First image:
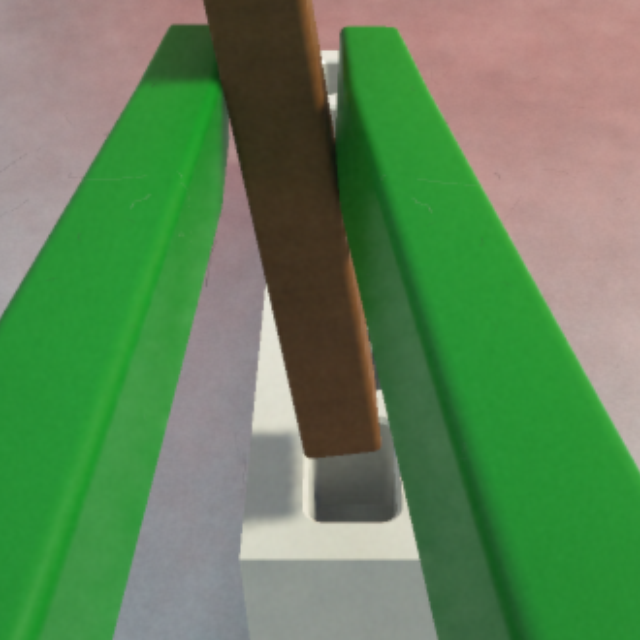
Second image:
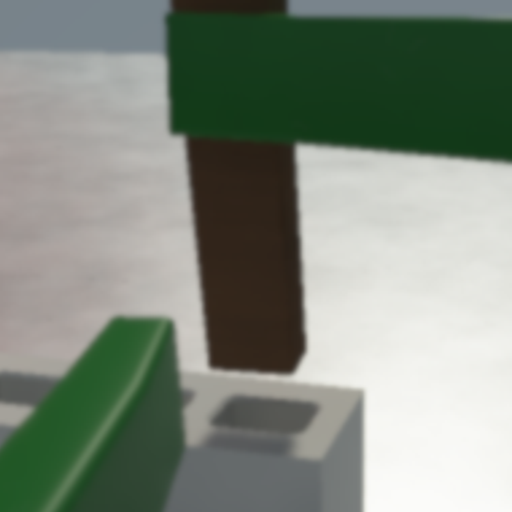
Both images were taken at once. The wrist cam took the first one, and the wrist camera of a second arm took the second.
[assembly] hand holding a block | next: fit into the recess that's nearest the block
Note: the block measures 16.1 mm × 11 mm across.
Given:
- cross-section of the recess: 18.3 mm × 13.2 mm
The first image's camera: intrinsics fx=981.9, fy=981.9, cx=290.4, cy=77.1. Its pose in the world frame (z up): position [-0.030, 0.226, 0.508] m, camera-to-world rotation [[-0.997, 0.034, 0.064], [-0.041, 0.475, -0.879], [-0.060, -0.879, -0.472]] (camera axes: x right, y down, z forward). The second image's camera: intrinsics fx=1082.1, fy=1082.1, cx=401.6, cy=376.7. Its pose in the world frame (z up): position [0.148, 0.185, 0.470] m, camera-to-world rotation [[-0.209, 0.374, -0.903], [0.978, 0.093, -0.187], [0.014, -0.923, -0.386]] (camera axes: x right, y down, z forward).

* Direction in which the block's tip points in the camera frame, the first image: [0.16, 0.87, 0.46]
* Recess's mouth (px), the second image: [264, 413]
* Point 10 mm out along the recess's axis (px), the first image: [349, 419]
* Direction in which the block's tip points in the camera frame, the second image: [0.01, 0.88, 0.48]
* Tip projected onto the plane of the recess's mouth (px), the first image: [343, 465]
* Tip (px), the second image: [258, 359]
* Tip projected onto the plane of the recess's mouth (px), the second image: [260, 416]

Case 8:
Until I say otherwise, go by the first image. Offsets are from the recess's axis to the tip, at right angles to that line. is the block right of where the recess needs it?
no

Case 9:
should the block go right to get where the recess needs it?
yes
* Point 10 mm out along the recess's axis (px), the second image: [262, 364]

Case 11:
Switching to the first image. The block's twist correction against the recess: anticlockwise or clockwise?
The twist correction is clockwise.

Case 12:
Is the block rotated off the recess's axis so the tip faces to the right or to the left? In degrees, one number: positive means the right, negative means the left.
5.8

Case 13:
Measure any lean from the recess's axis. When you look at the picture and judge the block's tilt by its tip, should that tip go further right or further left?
The tip should go further left.
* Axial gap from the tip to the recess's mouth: 11 mm

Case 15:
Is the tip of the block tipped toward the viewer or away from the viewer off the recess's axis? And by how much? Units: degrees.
Toward, 0.2 degrees
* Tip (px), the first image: [340, 412]
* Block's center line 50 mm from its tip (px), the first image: [284, 123]
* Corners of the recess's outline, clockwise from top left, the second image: [230, 395], [320, 404], [300, 433], [205, 423]
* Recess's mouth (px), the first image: [351, 466]
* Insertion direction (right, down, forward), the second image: [-0.01, 0.92, 0.39]
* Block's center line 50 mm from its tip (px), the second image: [236, 83]

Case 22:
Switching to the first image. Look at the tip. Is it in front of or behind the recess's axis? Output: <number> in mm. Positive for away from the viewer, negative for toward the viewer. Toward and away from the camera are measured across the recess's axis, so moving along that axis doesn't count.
0
